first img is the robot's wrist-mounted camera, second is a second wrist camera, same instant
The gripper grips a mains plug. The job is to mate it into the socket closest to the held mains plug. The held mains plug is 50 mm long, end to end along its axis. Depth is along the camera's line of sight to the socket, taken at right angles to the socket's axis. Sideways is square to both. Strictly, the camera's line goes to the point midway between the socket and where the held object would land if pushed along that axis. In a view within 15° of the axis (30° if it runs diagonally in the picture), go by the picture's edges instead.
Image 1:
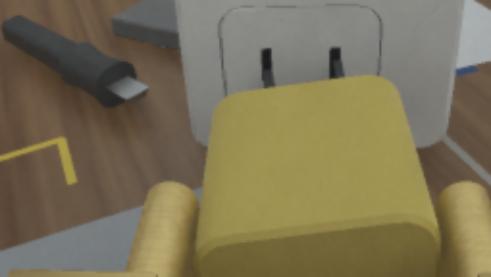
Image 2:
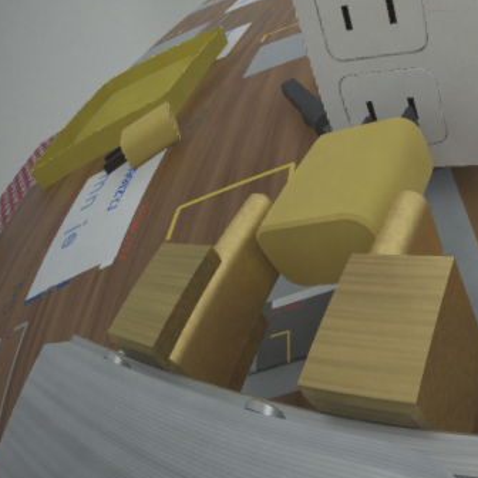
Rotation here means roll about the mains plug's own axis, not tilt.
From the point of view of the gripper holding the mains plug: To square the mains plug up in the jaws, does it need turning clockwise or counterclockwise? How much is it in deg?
clockwise, 7°
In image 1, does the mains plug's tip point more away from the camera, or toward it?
away
